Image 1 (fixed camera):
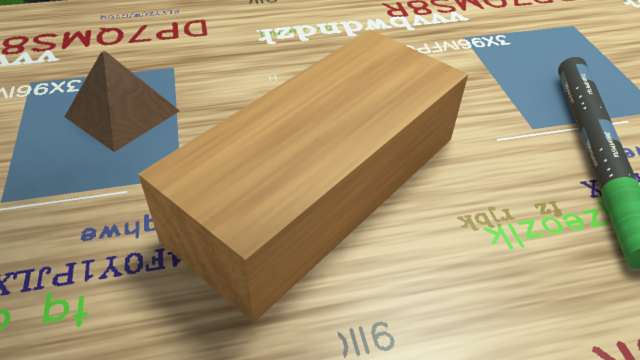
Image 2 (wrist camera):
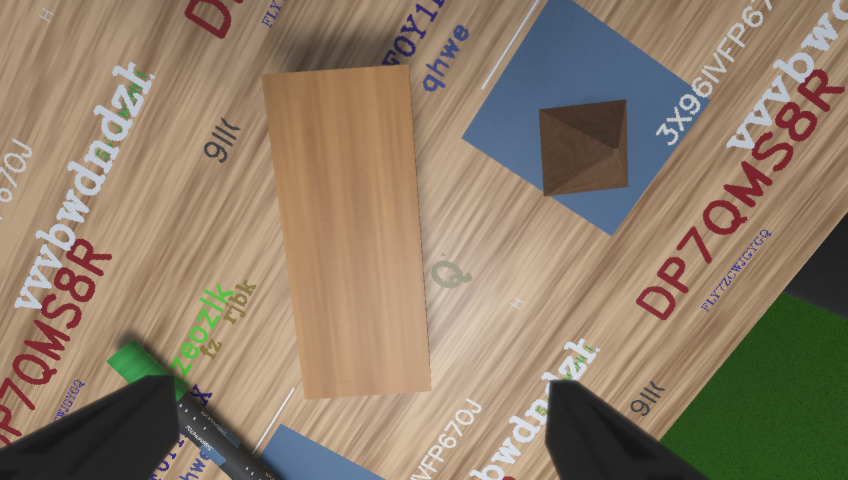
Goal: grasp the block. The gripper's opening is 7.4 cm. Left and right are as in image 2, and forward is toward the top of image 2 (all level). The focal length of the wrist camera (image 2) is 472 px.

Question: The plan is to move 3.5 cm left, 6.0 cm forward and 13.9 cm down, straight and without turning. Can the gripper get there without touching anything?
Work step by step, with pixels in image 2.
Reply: Path of the gripper's tip: (363, 409) to (317, 122)
Height above the table: 15.9 cm to 2.0 cm
After 13.0 cm, a finger hits the block at (411, 130).
Answer: No
